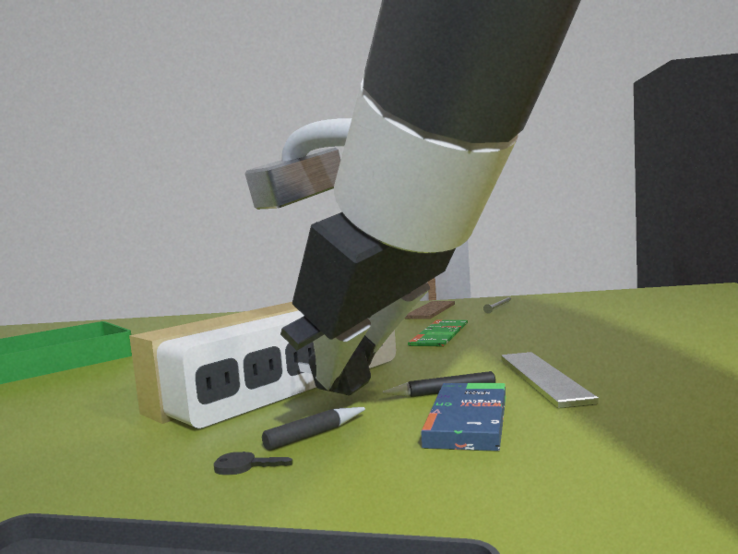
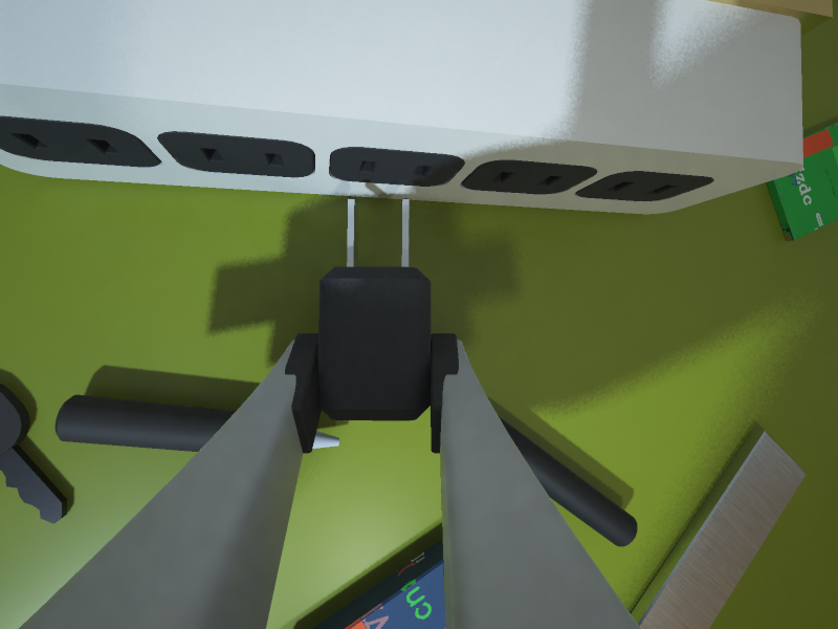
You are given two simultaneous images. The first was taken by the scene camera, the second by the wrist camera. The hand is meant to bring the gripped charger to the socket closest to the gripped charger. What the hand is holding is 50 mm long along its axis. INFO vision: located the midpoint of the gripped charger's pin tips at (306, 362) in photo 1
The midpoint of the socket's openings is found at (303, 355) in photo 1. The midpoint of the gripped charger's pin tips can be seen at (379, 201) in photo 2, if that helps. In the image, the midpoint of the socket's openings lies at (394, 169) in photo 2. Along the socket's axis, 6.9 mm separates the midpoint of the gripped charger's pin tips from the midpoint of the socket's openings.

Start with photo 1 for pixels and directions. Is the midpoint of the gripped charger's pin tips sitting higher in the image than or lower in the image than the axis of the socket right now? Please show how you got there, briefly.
Tip at (306, 362), socket at (303, 355)
Gap along the axis ≈ 6.9 mm
Pushed straight in, it lands at (300, 361)
Its miss has a component of 6.1 px down in the image
Scale that way ≈ 1.47 px/mm
Offset = 6.1 / 1.47 = 4.1 mm
Answer: Lower
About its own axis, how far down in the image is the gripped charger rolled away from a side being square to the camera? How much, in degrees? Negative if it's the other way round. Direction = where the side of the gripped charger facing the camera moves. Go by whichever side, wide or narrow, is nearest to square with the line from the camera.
34
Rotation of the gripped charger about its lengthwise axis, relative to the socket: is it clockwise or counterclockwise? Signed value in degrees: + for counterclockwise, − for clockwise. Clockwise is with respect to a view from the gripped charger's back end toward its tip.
13
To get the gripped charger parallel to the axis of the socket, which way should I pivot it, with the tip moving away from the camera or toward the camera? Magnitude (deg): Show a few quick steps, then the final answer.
Tip at (306, 362)
50 mm back along its center line: (357, 371)
If it were straight, that would be at (358, 372)
The difference has a component of 1.2 px toward the camera
At about 1.14 px/mm, that's 1.2 / 1.14 = 1.1 mm
Its back end leans asin(1.1 / 50) = 1° that way, so its tip points away from the camera
Answer: Toward, 1°
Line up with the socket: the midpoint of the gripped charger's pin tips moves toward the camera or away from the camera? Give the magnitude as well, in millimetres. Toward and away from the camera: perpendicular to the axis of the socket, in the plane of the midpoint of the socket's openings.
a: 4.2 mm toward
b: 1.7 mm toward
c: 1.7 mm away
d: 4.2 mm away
c
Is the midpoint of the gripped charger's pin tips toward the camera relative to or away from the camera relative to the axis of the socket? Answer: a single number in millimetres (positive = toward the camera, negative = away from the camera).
1.7
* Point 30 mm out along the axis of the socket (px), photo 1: (332, 361)
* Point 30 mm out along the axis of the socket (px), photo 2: (394, 297)
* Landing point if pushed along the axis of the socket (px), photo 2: (379, 173)
